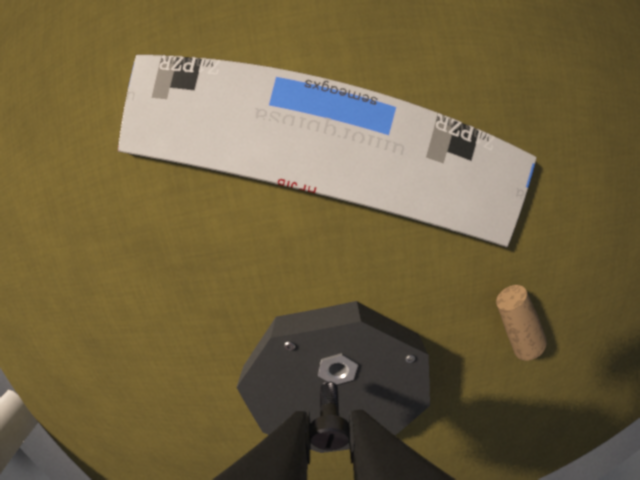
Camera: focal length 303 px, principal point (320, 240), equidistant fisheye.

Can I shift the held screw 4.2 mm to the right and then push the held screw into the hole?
Yes. It's already straight, so go ahead.
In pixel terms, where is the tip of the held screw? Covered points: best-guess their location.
(329, 387)
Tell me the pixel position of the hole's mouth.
(337, 370)
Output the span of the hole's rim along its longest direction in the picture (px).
19
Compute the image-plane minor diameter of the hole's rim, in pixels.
13
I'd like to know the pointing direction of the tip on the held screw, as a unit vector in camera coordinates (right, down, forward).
[0.01, -0.31, 0.95]
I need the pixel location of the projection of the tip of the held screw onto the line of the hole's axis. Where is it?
(338, 387)
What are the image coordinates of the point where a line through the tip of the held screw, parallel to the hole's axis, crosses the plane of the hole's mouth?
(328, 370)
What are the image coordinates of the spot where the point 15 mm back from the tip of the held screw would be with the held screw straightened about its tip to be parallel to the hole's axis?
(329, 412)
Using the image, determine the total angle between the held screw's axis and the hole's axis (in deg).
0.0
